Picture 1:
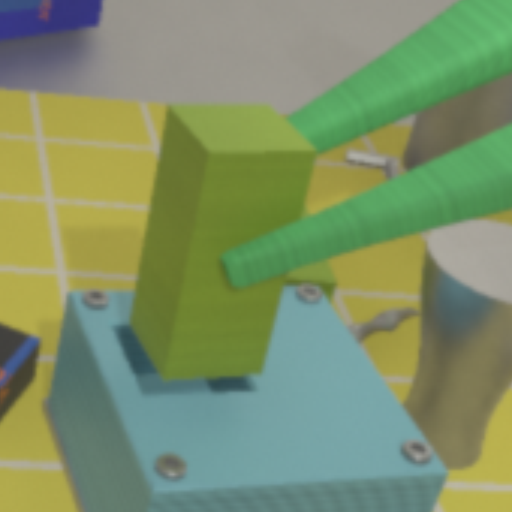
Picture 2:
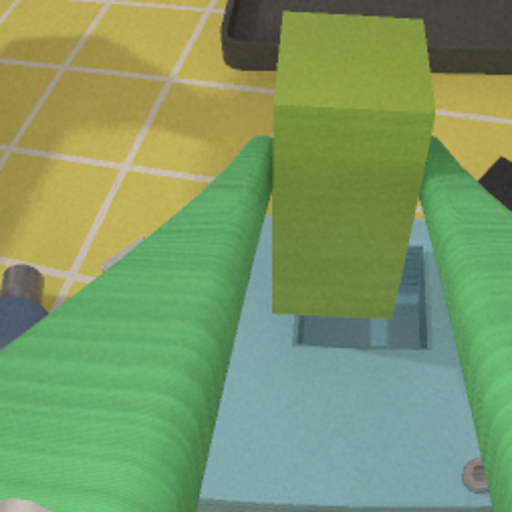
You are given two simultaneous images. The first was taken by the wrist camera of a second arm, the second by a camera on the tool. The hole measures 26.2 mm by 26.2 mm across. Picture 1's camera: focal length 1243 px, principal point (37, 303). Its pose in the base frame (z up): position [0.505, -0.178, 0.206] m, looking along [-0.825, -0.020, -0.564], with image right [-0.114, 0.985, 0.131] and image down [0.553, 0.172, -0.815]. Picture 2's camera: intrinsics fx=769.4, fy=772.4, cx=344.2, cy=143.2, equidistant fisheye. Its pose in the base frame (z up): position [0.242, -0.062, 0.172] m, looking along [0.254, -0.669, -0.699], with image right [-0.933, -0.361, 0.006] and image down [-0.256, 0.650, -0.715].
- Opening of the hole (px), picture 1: (181, 354)
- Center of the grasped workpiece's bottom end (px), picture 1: (193, 347)
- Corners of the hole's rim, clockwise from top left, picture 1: (112, 322), (214, 320), (253, 388), (144, 393)
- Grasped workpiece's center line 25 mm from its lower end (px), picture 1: (214, 250)
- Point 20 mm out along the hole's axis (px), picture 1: (198, 283)
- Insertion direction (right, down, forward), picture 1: [-0.13, 0.82, 0.56]
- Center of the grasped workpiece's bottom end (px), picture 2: (333, 268)
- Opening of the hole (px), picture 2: (363, 291)
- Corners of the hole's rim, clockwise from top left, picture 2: (304, 240), (423, 243), (428, 345), (296, 342)
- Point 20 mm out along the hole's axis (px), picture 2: (366, 230)
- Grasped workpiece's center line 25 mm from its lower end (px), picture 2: (341, 185)
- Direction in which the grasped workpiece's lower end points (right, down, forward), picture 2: [-0.07, 0.71, 0.70]
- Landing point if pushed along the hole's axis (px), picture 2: (333, 288)
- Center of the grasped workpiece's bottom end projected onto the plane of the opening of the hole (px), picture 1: (187, 372)
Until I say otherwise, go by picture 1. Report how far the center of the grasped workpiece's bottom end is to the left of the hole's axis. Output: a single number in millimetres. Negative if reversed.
-2
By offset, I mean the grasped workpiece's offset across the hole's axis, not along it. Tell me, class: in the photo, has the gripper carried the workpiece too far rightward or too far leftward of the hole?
It has carried it too far rightward.
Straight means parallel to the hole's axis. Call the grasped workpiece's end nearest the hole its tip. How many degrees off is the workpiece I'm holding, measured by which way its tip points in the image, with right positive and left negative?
2°
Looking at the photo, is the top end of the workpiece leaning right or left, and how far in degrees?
Left, 2°
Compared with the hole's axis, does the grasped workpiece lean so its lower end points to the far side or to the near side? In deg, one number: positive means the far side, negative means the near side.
-3
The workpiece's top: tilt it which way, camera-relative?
Toward the camera.
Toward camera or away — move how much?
6 mm away from the camera.
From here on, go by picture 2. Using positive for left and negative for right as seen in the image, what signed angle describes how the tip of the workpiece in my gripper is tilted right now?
4°
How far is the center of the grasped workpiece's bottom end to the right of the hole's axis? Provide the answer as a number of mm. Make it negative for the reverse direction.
-6
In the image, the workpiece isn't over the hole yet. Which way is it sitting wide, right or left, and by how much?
Left, 6 mm
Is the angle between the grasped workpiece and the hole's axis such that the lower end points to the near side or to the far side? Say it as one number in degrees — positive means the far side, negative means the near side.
0
